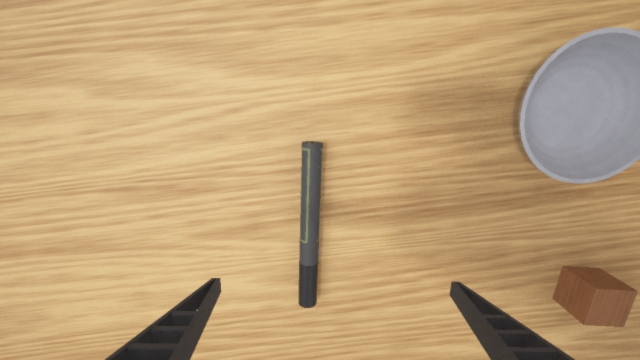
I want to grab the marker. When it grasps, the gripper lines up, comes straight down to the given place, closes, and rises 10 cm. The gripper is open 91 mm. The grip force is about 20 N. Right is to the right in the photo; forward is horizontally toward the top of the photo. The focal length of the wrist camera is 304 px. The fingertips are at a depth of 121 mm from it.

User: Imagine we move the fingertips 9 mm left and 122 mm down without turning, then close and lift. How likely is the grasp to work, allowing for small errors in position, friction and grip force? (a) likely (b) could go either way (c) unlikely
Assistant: b

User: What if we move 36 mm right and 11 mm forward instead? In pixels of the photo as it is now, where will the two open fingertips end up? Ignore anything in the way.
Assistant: (313, 258) and (546, 262)

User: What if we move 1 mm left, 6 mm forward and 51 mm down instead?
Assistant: (245, 220) and (410, 223)
